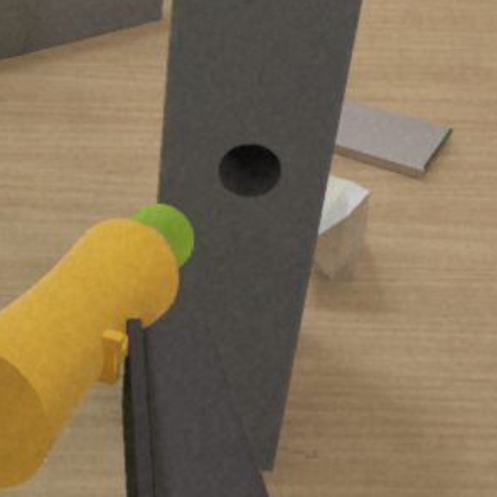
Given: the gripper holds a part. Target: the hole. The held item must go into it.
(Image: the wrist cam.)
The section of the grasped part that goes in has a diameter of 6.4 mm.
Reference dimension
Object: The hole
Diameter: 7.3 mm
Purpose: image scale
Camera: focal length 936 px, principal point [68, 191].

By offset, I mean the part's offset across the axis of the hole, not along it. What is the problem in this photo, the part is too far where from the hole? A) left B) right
A

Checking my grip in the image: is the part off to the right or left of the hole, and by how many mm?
Left, 8.8 mm

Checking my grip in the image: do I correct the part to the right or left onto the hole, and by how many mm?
Right, 8.8 mm

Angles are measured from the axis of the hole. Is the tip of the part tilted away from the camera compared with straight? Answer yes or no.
yes

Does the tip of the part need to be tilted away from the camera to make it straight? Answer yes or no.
no

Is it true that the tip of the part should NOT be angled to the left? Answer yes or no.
no

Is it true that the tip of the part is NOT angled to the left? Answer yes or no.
yes

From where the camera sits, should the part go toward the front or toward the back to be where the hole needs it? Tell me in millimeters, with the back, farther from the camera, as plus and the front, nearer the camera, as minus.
+7.0 mm
